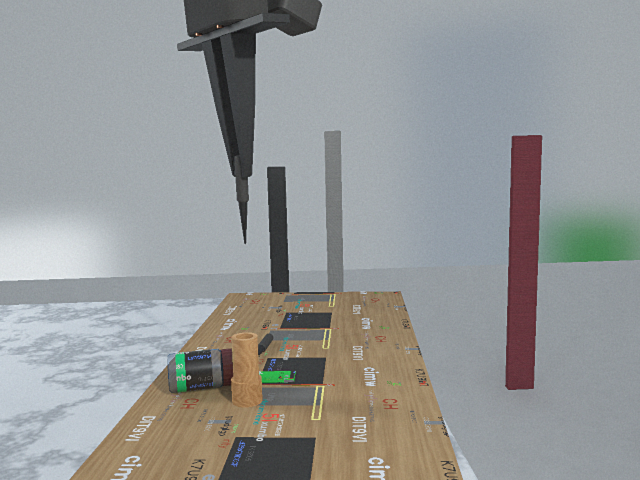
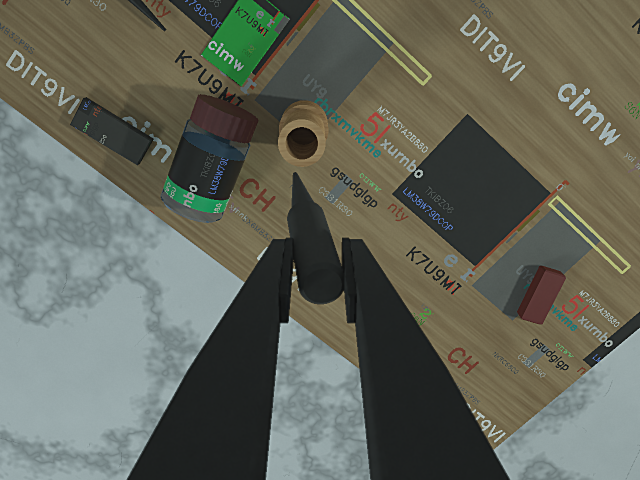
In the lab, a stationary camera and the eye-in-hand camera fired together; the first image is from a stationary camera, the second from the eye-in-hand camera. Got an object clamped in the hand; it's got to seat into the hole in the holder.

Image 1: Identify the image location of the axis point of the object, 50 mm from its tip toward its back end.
(242, 184)
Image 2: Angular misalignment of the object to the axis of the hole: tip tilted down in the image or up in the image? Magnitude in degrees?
up, 4 degrees
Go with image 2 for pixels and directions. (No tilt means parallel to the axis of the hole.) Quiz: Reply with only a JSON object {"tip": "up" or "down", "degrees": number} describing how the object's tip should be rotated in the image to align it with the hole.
{"tip": "down", "degrees": 4}
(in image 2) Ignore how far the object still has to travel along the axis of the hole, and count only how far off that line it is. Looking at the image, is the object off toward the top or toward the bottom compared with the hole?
It's off toward the top of the image.
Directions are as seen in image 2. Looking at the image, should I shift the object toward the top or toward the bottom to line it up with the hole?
Shift it toward the bottom of the image.
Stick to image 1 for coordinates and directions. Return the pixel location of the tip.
(245, 243)
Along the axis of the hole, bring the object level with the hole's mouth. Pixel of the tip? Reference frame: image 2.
(301, 133)
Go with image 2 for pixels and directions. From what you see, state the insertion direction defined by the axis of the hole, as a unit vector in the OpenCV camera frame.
[-0.01, -0.35, 0.94]
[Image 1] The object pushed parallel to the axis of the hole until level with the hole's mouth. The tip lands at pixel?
(249, 335)
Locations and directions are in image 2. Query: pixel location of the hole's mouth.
(301, 143)
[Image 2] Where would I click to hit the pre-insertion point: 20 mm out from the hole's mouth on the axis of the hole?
(300, 152)
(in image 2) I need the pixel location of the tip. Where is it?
(295, 174)
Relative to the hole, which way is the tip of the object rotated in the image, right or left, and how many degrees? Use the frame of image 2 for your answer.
Left, 6 degrees
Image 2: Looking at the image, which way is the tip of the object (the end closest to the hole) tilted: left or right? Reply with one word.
left
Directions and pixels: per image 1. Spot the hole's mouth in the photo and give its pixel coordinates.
(244, 336)
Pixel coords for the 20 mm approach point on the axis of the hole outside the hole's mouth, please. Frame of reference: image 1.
(243, 313)
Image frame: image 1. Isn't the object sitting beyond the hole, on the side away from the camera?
Yes
